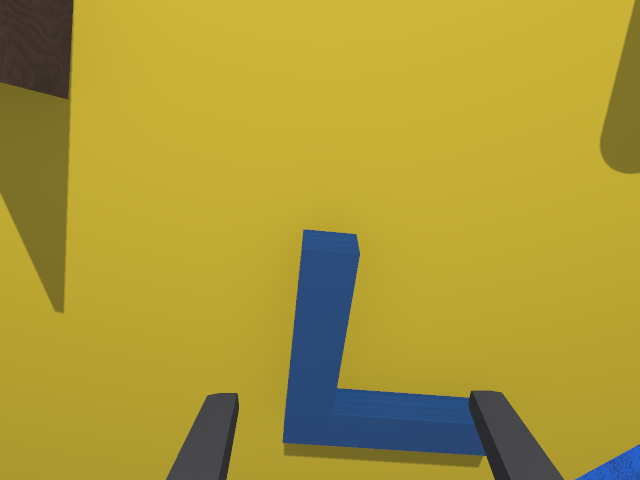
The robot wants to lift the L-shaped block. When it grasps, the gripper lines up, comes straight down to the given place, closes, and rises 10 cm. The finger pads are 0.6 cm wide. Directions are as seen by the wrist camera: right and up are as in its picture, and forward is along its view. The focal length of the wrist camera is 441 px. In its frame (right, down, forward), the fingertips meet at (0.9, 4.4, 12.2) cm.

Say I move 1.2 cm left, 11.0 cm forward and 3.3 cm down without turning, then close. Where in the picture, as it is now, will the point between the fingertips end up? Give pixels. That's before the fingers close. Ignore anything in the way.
(315, 386)

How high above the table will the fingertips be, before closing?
1.0 cm

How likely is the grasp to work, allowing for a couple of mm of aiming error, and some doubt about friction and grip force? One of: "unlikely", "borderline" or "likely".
likely

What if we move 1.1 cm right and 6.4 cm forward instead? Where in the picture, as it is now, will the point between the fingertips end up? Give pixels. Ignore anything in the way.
(367, 344)

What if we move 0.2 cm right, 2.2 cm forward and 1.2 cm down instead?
(356, 410)

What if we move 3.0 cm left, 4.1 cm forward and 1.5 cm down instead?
(264, 400)

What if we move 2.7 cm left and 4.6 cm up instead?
(257, 233)

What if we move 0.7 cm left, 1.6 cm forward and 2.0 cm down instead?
(328, 442)

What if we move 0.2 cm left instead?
(348, 398)
